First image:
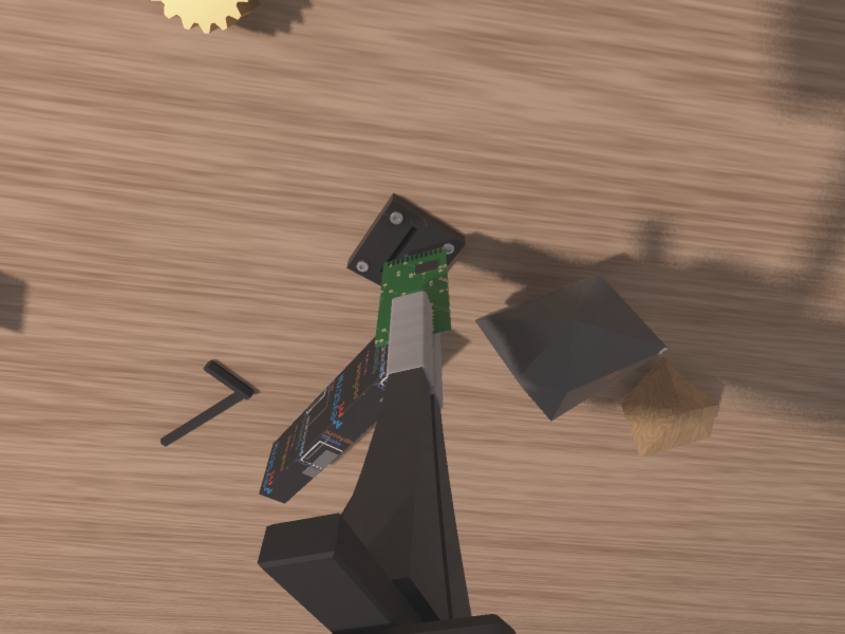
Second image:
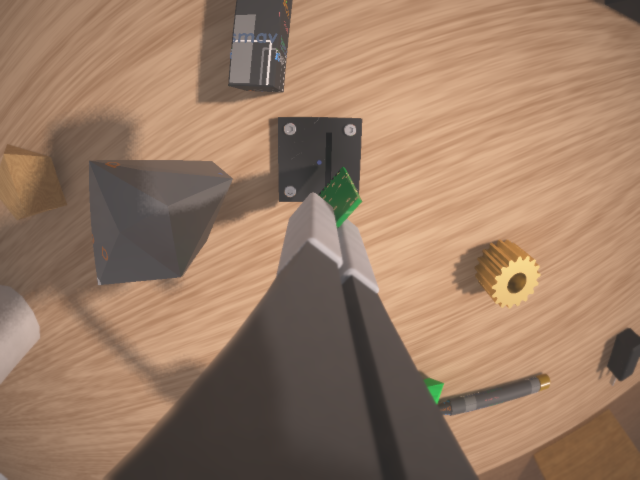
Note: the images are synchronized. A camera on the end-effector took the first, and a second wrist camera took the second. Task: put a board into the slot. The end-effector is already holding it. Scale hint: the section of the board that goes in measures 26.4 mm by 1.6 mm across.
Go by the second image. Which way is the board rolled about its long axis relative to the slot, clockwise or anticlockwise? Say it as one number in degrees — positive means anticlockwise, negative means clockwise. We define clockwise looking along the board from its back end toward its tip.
-39

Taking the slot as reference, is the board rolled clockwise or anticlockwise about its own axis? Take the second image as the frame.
Clockwise

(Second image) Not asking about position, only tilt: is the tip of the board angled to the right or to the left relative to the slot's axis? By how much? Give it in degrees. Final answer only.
0 deg

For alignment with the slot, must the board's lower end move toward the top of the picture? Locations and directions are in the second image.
Yes

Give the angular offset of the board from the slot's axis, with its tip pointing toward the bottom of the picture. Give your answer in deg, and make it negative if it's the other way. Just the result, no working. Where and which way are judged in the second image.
0

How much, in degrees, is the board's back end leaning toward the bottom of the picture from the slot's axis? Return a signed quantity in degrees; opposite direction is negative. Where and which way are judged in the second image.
0
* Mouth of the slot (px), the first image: (398, 250)
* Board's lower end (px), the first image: (414, 256)
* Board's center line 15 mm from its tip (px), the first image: (414, 276)
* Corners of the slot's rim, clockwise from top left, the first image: (412, 226), (417, 229), (384, 273), (379, 271)
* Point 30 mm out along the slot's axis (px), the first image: (395, 290)
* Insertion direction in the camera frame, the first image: [0.00, -0.62, 0.78]
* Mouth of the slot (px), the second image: (328, 162)
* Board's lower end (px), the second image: (323, 191)
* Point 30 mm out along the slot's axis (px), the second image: (331, 174)
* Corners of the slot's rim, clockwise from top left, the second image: (326, 132), (332, 132), (330, 191), (324, 191)
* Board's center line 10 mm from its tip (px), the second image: (324, 197)
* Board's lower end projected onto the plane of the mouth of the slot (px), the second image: (322, 183)
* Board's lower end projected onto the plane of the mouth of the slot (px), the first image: (415, 237)
